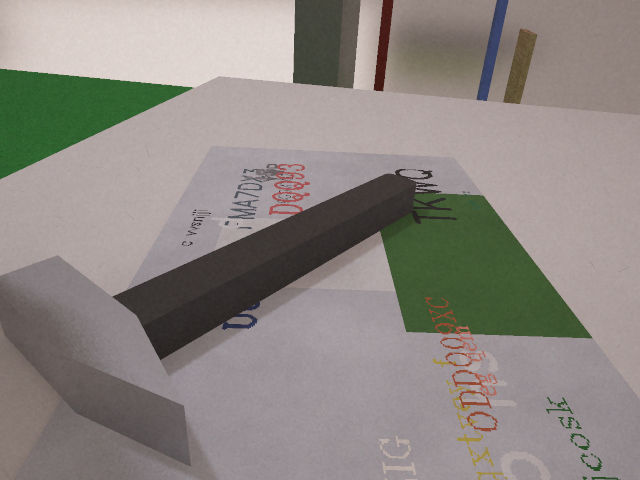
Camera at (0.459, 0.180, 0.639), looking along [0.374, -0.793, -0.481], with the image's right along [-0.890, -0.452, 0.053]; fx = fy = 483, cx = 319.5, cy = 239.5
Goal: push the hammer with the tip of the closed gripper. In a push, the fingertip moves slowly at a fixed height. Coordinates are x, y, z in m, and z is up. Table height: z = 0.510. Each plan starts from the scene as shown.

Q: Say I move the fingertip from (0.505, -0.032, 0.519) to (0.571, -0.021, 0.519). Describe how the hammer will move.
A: It slides, and turns counterclockwise by about 15° (seen from above).

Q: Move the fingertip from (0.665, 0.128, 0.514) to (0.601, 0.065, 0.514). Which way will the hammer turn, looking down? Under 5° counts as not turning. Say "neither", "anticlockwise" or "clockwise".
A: clockwise
